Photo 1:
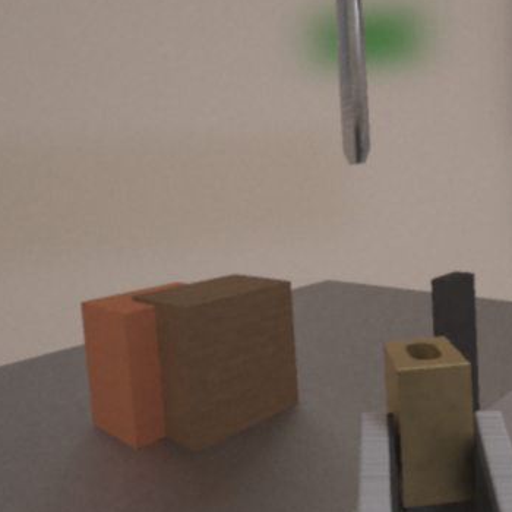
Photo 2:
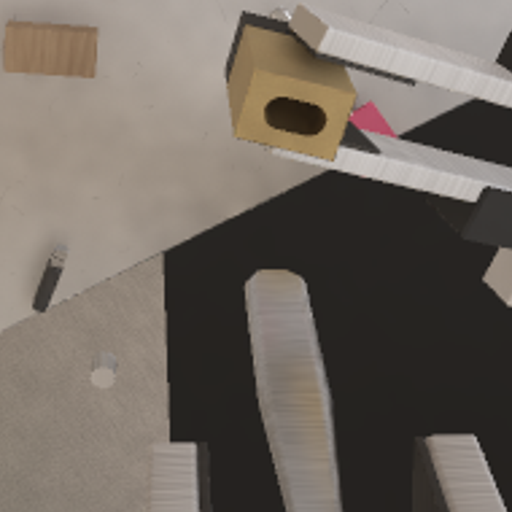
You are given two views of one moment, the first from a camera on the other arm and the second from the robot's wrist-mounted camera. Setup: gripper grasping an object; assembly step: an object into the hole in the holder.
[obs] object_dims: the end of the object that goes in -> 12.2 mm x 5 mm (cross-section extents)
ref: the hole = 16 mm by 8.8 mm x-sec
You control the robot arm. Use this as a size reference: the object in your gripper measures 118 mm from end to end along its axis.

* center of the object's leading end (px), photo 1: [357, 164]
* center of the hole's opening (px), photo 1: [423, 351]
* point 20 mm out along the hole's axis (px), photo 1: [419, 279]
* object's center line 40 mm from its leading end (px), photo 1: [349, 19]
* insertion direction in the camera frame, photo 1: [0.06, 1.00, 0.05]
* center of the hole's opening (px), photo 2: [295, 116]
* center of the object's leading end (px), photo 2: [272, 276]
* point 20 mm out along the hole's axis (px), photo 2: [305, 150]
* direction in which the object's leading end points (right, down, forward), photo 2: [0.03, -0.33, 0.94]
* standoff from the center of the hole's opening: 53 mm
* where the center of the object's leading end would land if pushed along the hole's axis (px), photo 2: [253, 162]
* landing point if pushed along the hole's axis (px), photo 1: [367, 349]
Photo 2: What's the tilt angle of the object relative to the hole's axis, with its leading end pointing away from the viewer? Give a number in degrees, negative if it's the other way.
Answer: 0.0
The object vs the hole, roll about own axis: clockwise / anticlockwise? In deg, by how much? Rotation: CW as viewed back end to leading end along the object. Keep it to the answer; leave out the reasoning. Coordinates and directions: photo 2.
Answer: anticlockwise, 17.8 degrees
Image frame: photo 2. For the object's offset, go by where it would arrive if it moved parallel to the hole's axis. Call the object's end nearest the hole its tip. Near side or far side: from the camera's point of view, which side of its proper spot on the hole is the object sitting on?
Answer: Far side
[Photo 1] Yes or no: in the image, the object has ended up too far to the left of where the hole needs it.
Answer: Yes
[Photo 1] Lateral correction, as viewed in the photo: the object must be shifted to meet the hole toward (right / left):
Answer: Right
